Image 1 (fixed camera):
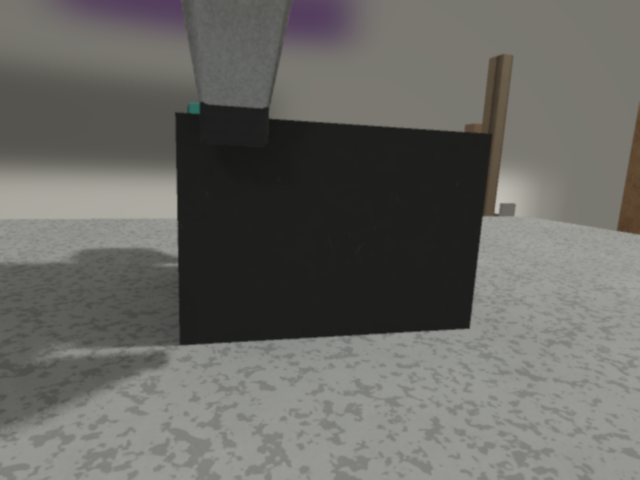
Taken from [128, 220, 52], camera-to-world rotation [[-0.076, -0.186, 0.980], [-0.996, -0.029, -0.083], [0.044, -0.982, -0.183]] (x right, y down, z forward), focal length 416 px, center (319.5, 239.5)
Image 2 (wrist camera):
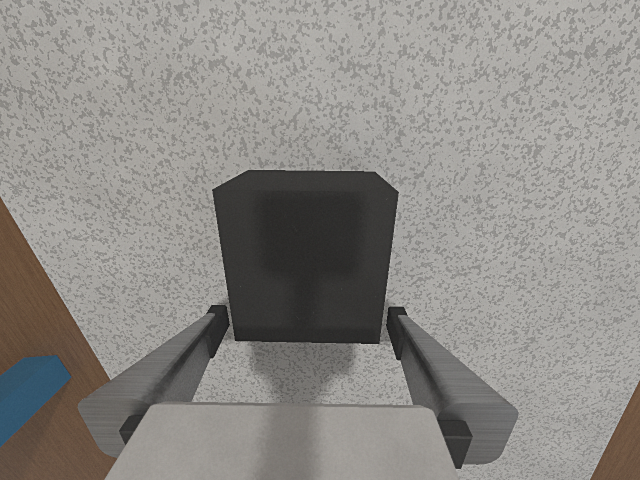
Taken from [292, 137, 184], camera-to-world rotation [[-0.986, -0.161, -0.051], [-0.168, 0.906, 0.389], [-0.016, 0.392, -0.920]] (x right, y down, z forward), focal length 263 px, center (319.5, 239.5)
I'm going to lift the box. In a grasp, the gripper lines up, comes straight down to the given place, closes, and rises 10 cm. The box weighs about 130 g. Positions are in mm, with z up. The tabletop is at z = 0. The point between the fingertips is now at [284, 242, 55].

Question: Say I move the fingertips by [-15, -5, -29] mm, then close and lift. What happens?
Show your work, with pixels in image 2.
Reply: Open fingertips: [264, 285] and [401, 286]
Their height above the table: 26 mm
Way in: a finger hits the box at [234, 309].
Answer: A finger hits the box on the way in.
